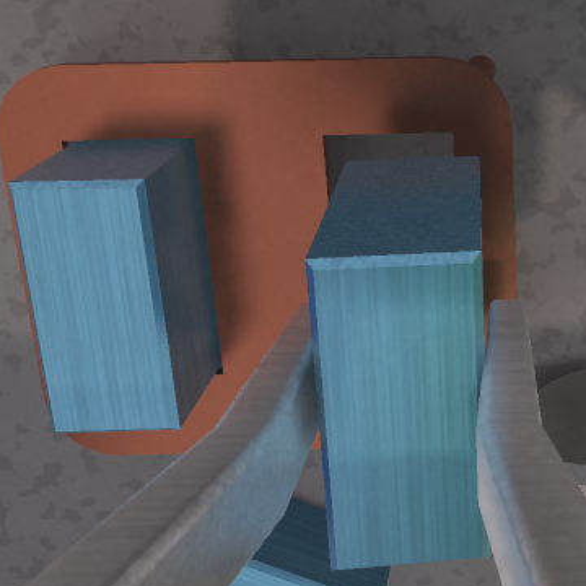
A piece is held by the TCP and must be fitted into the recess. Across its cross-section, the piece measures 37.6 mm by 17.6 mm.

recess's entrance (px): (395, 255)
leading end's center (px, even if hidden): (419, 283)
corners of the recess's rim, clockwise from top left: (322, 135), (452, 132), (464, 367), (342, 370)
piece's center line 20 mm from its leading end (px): (410, 362)
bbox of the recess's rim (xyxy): [322, 132, 464, 370]
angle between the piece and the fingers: 4°

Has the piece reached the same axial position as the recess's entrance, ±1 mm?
no
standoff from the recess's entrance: 12.4 mm
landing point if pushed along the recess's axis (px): (430, 246)
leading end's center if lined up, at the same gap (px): (381, 294)

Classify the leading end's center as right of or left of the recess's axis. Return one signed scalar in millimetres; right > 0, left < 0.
4.6

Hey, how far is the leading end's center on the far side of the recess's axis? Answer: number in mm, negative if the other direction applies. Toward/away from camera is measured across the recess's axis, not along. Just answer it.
-3.2

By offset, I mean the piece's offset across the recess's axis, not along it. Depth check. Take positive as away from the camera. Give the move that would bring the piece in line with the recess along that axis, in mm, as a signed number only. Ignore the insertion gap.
+3.2

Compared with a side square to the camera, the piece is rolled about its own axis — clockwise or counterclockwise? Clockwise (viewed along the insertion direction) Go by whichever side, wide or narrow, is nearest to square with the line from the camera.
counterclockwise

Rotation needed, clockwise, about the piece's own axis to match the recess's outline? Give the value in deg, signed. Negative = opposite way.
-1
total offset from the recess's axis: 5.6 mm
